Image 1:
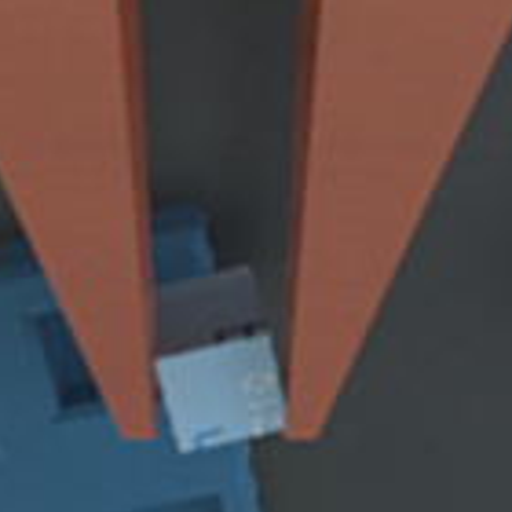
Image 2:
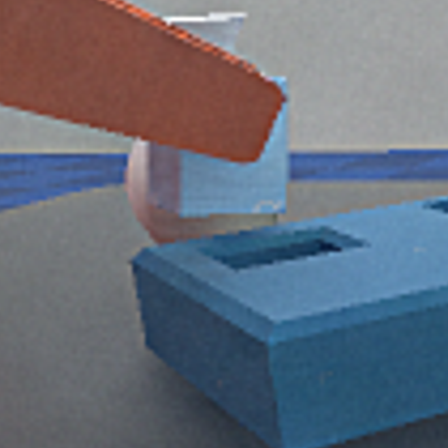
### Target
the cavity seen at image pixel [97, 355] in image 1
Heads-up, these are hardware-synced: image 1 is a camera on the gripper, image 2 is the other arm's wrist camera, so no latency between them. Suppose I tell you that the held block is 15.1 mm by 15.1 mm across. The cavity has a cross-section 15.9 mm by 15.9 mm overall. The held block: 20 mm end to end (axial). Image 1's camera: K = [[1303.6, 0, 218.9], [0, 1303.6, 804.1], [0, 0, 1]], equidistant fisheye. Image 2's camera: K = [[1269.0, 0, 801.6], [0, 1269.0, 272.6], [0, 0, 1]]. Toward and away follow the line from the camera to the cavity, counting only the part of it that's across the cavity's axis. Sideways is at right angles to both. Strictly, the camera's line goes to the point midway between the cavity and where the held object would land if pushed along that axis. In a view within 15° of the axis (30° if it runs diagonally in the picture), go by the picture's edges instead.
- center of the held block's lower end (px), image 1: (209, 321)
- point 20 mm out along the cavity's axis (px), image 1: (93, 410)
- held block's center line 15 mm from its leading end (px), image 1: (219, 374)
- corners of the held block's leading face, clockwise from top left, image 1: (144, 289), (250, 264), (270, 352), (170, 376)
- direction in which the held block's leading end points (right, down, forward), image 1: [-0.10, -0.76, 0.64]
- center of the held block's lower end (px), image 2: (217, 208)
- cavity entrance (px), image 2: (283, 246)
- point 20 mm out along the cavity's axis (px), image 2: (261, 107)
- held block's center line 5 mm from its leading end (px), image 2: (216, 175)
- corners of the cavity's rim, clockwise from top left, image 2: (208, 248), (317, 229), (358, 244), (243, 266)
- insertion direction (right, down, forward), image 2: [0.04, 0.97, 0.25]
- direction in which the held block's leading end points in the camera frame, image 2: [-0.06, 0.99, 0.14]
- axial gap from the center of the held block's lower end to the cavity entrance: 4.0 mm
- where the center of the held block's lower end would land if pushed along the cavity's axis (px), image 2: (221, 234)
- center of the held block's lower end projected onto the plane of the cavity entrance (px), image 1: (207, 312)
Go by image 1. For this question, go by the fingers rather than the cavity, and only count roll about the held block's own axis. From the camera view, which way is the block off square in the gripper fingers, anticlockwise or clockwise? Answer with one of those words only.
anticlockwise
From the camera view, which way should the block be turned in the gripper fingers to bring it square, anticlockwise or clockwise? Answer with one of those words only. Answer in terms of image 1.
clockwise
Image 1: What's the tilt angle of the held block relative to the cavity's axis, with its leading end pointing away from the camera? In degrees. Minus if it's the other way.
-9
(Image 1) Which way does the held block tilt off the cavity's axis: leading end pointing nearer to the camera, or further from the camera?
nearer
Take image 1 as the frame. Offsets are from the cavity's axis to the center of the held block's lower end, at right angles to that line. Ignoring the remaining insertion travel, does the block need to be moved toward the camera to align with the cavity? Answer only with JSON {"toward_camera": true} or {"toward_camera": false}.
{"toward_camera": false}
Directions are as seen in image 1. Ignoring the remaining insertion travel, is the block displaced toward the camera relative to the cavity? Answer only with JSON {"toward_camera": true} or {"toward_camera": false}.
{"toward_camera": true}
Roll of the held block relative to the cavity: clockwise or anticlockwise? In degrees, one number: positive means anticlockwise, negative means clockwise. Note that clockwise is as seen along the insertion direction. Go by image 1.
3
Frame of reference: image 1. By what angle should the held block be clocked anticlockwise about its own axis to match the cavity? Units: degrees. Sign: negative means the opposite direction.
-3
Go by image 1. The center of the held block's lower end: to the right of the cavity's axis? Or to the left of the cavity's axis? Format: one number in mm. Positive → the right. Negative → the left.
16.2
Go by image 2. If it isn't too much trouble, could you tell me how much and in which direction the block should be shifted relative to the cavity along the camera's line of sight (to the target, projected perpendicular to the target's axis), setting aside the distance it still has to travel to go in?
15.5 mm toward the camera
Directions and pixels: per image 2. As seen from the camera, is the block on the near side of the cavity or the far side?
far
